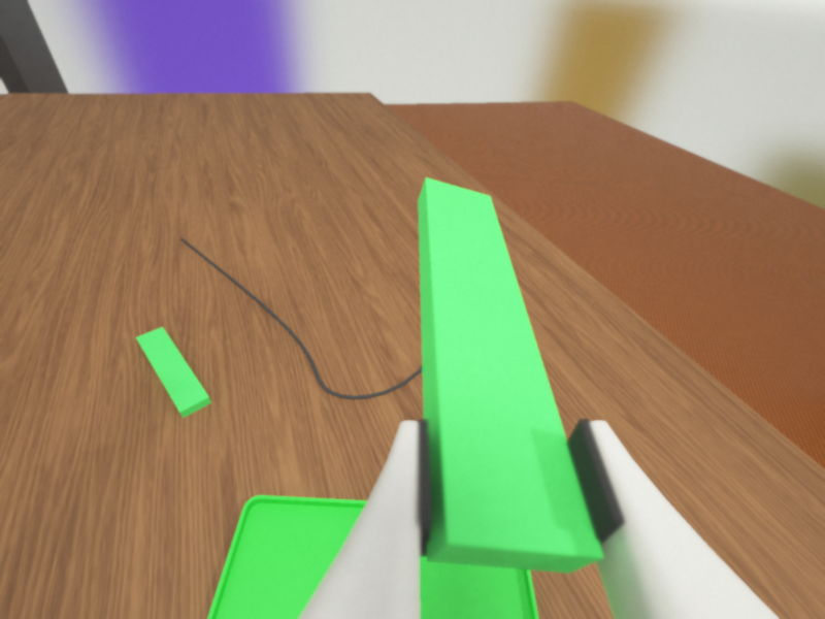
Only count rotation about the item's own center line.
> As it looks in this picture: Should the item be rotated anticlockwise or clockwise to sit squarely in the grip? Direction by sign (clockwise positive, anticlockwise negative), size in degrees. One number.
-17
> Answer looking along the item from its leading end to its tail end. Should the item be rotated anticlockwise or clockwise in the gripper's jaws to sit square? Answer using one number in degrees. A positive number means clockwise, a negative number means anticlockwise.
17
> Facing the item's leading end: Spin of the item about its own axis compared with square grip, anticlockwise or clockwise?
anticlockwise
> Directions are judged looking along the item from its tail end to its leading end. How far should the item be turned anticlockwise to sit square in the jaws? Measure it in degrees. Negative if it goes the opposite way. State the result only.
17
